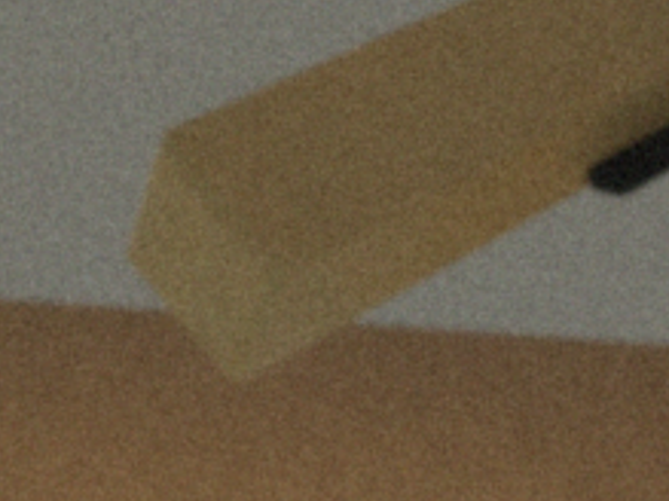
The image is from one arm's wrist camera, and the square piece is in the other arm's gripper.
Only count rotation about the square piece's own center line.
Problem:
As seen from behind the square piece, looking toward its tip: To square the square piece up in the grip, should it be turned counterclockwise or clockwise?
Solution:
Counterclockwise
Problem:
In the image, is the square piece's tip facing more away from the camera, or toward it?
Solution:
Toward
